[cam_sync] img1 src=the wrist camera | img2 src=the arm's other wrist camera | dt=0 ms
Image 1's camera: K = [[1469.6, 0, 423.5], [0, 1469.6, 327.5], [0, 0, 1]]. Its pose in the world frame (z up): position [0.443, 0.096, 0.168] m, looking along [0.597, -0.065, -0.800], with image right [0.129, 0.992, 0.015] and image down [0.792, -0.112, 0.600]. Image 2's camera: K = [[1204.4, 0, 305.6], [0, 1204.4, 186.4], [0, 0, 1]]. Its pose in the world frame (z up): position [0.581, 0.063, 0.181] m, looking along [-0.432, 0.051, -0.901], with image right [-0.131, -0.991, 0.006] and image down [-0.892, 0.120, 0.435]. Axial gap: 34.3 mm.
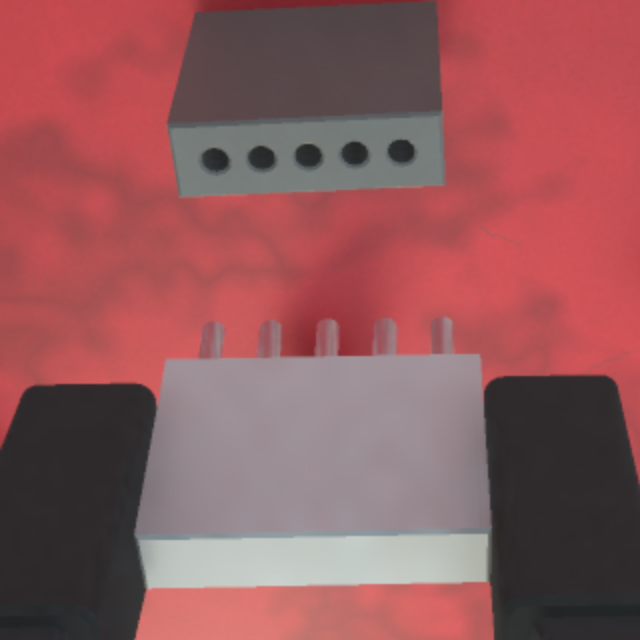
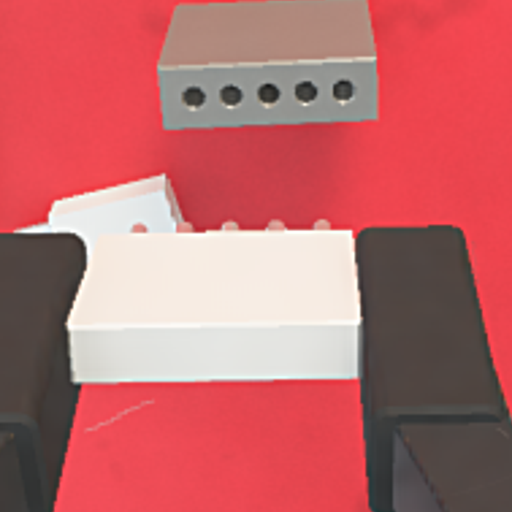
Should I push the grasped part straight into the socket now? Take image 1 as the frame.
No. Swing the grasped part's tail end 3.4° toward the viewer, pivoting on its leading end. Shift the grasped part 3 mm to the left and 3 mm away from the viewer. Then guide it straight in.
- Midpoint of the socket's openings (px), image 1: (308, 156)
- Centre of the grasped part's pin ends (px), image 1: (328, 327)
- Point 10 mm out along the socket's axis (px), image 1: (303, 206)
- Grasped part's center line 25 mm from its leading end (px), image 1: (316, 539)
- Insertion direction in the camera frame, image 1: [-0.02, -0.60, 0.80]
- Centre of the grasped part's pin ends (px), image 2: (230, 229)
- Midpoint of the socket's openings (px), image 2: (268, 95)
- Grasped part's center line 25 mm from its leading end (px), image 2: (216, 341)
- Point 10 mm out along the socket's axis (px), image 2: (267, 123)
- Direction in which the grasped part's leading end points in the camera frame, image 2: [-0.01, -0.38, 0.92]
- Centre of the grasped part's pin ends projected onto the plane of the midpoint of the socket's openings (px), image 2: (243, 112)
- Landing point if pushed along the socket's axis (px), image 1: (339, 136)

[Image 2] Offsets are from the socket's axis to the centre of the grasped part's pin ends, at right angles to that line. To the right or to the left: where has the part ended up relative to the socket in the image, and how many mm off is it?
To the left, 3 mm
